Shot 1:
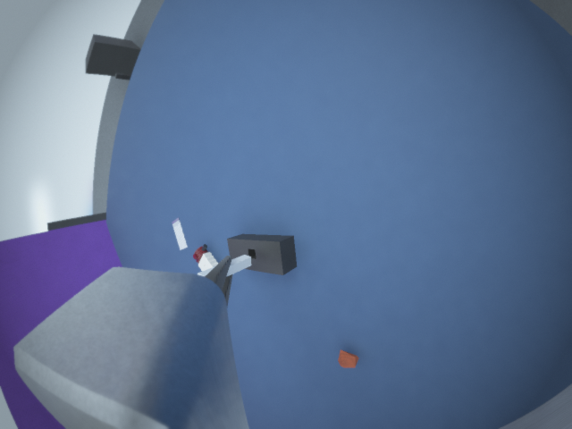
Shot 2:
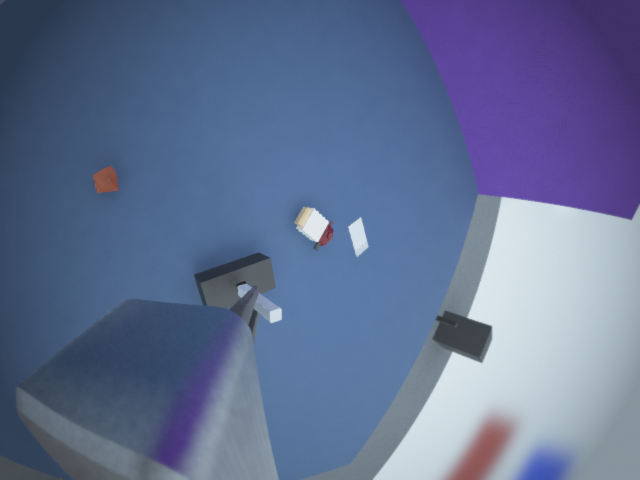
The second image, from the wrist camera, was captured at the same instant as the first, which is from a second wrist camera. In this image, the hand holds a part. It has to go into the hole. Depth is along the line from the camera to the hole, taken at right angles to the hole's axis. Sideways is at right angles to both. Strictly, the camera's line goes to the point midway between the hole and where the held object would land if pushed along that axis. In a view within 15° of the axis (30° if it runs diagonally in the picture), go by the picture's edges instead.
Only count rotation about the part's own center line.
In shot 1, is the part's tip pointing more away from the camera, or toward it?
away
